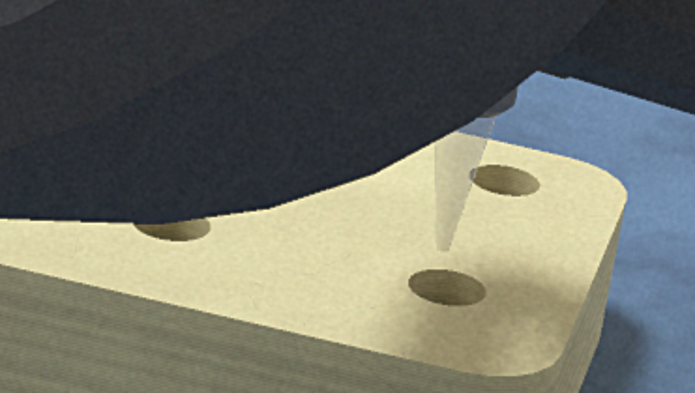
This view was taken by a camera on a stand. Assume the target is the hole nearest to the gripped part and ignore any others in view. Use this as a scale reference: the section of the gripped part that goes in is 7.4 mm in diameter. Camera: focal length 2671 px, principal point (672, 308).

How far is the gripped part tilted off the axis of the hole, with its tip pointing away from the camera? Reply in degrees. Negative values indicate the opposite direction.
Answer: 0

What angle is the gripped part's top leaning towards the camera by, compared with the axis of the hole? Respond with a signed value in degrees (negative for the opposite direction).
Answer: 0

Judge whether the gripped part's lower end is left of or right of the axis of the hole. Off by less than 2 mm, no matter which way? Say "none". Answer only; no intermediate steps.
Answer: none

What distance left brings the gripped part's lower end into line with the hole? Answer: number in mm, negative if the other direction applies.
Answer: -1
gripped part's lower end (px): (442, 249)
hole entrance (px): (447, 287)
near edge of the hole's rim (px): (444, 305)
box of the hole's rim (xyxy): [408, 269, 486, 306]
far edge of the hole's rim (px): (449, 270)
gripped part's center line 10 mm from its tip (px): (455, 170)
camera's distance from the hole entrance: 30.9 cm
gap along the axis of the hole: 5 mm
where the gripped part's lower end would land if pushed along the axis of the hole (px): (436, 284)
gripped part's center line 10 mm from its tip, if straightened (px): (455, 170)
